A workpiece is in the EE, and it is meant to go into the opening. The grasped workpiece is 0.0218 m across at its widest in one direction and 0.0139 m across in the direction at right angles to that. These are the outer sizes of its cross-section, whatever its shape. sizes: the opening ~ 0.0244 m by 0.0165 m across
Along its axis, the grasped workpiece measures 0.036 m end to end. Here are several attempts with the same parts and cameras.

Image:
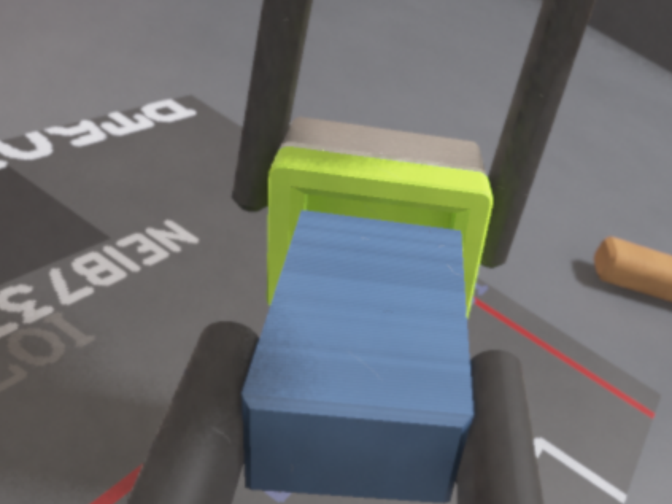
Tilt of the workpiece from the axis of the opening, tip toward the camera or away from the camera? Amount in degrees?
Toward, 3.6°
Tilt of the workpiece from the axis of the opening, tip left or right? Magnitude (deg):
Right, 1.4°
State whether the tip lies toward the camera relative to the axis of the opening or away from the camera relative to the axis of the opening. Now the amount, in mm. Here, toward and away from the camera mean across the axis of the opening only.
Toward, 6.2 mm
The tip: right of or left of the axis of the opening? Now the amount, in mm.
Right, 0.4 mm

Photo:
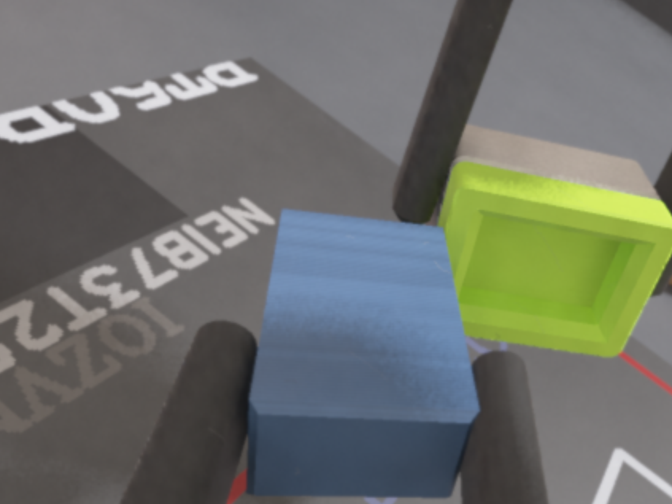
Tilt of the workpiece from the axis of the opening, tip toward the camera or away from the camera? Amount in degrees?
Toward, 1.1°
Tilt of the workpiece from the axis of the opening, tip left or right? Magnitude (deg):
Left, 4.0°
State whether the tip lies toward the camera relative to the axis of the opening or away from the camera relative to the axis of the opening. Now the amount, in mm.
Toward, 8.8 mm
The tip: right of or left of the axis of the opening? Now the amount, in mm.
Left, 27.5 mm

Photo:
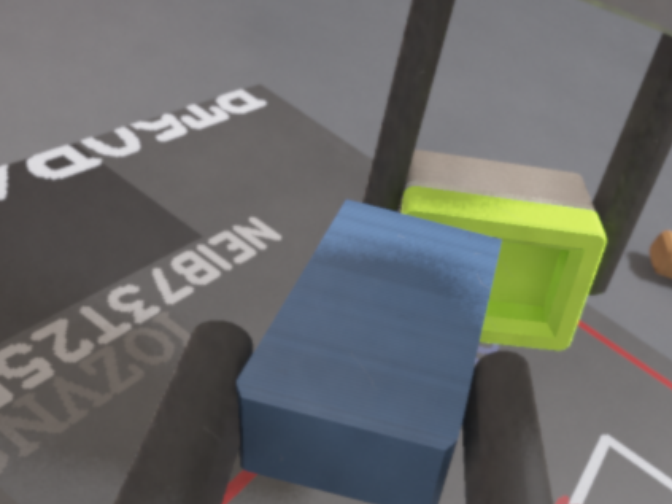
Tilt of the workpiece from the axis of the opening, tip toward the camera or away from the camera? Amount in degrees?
Toward, 1.2°
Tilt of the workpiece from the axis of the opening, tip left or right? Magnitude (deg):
Right, 11.8°
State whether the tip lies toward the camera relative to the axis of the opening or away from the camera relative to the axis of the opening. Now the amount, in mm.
Toward, 16.7 mm
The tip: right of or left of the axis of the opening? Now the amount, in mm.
Left, 11.5 mm

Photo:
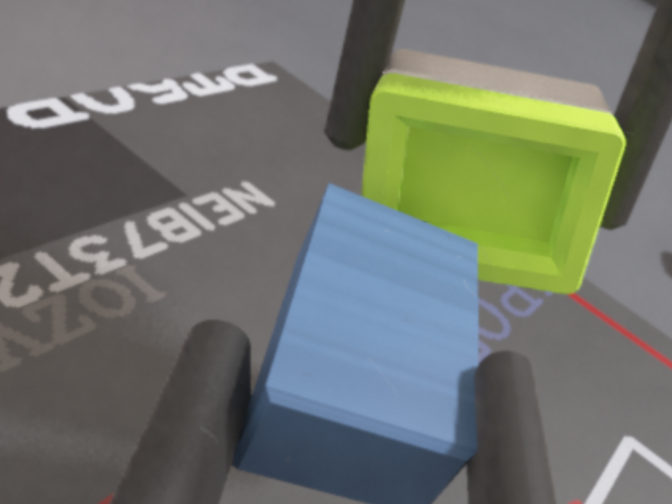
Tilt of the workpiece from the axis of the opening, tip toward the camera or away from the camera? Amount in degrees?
Toward, 8.2°
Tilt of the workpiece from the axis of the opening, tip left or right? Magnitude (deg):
Left, 2.1°
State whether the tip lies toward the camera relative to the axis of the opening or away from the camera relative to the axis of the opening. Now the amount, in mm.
Away, 7.3 mm
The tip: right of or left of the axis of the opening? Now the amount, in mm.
Left, 12.7 mm

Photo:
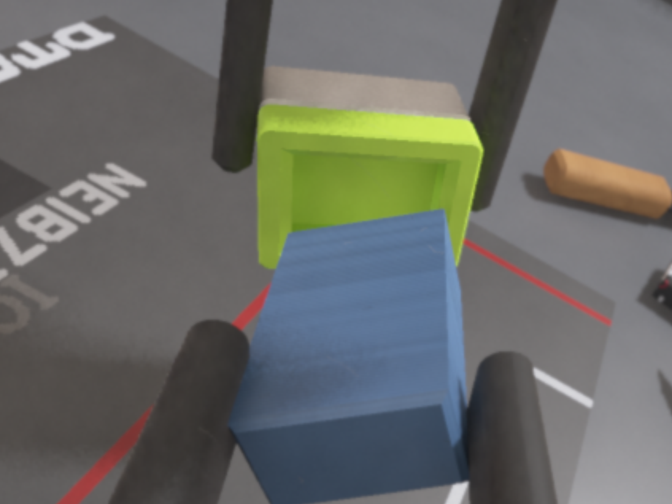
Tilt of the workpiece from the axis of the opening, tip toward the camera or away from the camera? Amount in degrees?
Away, 6.0°
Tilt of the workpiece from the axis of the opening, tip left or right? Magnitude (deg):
Right, 8.9°
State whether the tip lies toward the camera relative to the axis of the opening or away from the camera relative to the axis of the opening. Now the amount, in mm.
Toward, 2.5 mm

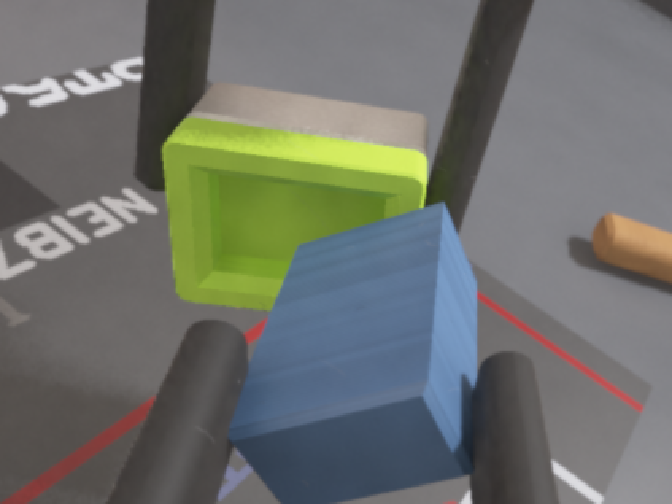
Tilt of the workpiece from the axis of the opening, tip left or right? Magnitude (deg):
Right, 2.6°
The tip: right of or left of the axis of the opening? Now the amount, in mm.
Right, 13.6 mm
